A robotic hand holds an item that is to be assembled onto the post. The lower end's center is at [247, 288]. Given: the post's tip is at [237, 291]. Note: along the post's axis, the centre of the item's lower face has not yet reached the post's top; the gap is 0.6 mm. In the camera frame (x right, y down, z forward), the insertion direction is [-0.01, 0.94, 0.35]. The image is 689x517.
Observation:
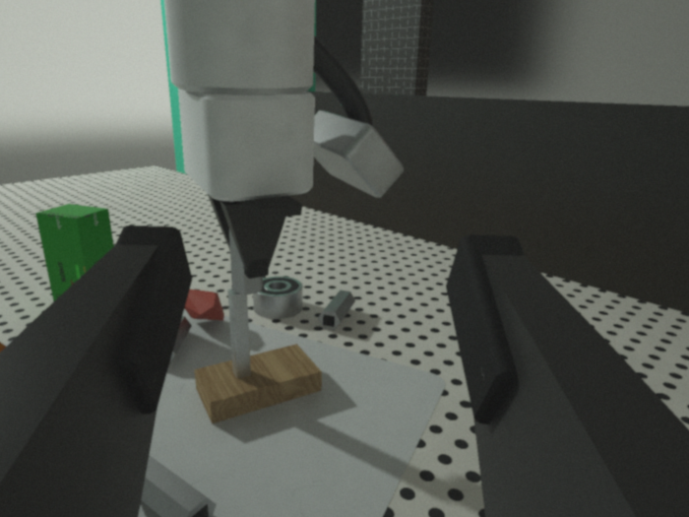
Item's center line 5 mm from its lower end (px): [247, 280]
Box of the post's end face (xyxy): [227, 286, 247, 295]
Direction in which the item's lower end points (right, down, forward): [-0.03, 0.92, 0.39]
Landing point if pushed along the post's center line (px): [247, 289]
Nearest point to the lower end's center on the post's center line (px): [237, 290]
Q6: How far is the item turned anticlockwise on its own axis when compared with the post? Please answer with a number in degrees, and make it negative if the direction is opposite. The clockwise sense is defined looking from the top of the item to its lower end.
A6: 31
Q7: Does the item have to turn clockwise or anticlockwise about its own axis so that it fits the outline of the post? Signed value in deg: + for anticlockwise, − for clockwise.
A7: -31
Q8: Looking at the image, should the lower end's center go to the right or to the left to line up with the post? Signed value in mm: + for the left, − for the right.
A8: 6.3
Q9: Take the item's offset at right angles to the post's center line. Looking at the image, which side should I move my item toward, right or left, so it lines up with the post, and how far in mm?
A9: Left, 6.3 mm
